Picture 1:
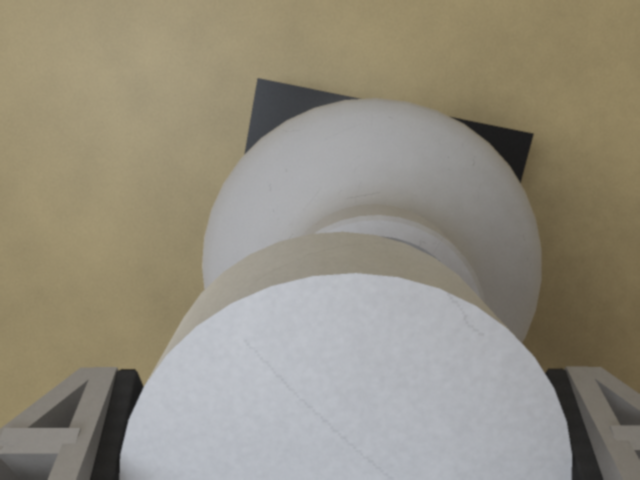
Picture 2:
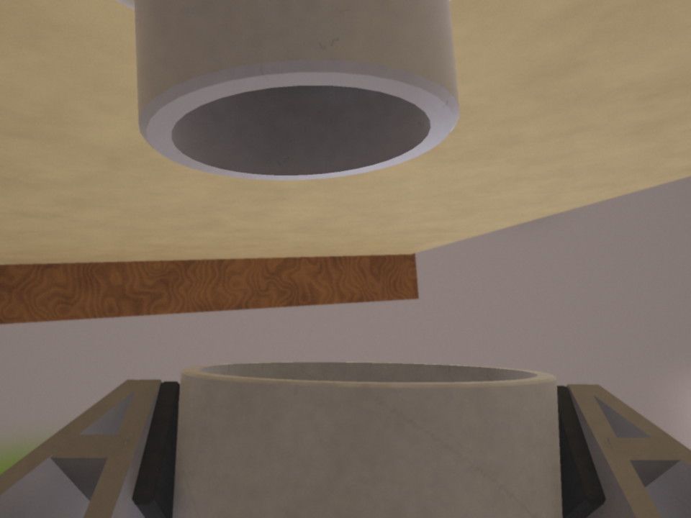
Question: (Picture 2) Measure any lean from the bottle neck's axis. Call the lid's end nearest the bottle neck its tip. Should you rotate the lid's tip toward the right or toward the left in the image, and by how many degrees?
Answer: Toward the left, 5°
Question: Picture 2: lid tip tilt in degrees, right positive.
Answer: 5
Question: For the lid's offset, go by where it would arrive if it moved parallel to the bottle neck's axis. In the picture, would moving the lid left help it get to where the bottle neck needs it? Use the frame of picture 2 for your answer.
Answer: Yes
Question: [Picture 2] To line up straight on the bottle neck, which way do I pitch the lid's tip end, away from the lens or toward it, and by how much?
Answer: Toward the lens, 3°
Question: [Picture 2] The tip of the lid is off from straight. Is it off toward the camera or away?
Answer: away
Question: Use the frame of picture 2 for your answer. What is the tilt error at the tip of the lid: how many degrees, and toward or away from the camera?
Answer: 3° away from the camera
